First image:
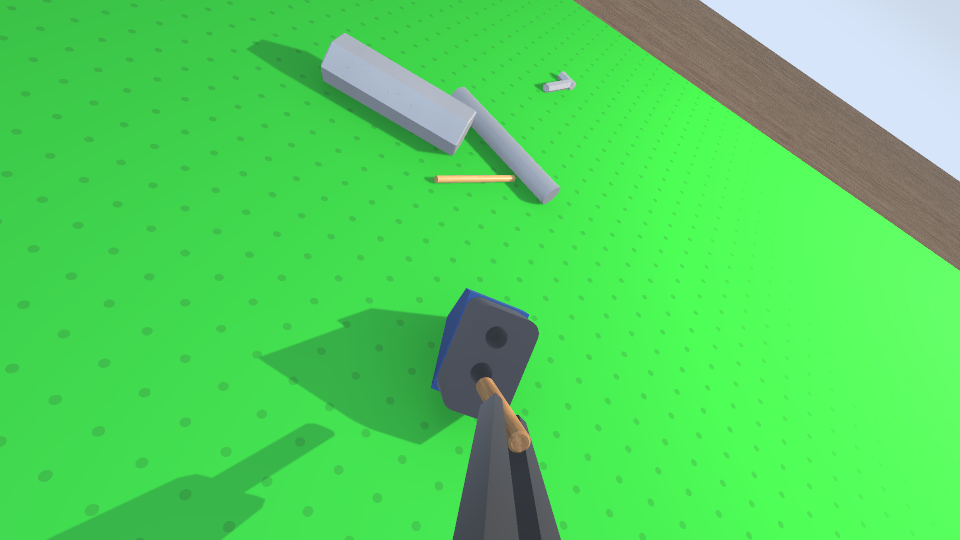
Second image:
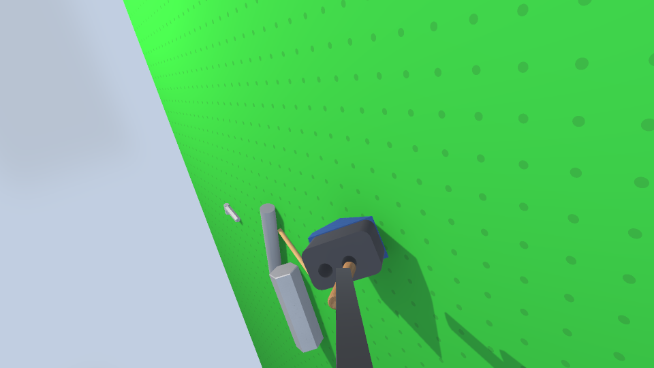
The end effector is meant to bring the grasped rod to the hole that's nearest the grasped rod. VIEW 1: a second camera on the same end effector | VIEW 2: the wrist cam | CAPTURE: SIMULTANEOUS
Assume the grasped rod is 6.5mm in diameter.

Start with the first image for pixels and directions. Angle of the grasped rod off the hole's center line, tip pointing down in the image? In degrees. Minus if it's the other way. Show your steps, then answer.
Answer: Tip at [484, 385]
30 mm back along its center line: [507, 422]
If it were straight, that would be at [504, 416]
The difference has a component of 6.5 px down in the image
At about 3.3 px/mm, that's 6.5 / 3.3 = 2.0 mm
Its tail end leans asin(2.0 / 30) = 4° that way, so its tip points up in the image
Answer: -4
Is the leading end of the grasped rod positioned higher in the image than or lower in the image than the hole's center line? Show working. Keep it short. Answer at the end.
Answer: Tip at [484, 385], hole at [481, 373]
Gap along the axis ≈ 7.8 mm
Pushed straight in, it lands at [480, 378]
Its miss has a component of 5.2 px down in the image
Scale that way ≈ 2.71 px/mm
Offset = 5.2 / 2.71 = 1.9 mm
Answer: lower
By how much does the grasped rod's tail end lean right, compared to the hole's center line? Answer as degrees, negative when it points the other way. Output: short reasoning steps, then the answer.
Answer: Tip at [484, 385]
30 mm back along its center line: [507, 422]
If it were straight, that would be at [504, 416]
The difference has a component of 3.6 px right
At about 3.34 px/mm, that's 3.6 / 3.34 = 1.1 mm
Its tail end leans asin(1.1 / 30) = 2° that way, so its tip points left
Answer: 2
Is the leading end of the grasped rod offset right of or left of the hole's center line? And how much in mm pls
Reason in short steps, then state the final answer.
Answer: Tip at [484, 385], hole at [481, 373]
Gap along the axis ≈ 7.8 mm
Pushed straight in, it lands at [480, 378]
Its miss has a component of 1.0 px left
Scale that way ≈ 2.74 px/mm
Offset = 1.0 / 2.74 = 0.4 mm
Answer: 0.4 mm left
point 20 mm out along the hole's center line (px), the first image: [492, 391]
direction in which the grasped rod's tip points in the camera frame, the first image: [-0.22, -0.18, 0.96]
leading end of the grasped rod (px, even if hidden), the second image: [349, 267]
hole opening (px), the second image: [349, 263]
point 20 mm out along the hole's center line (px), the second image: [342, 279]
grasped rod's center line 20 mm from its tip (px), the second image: [343, 281]
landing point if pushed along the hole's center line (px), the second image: [352, 261]
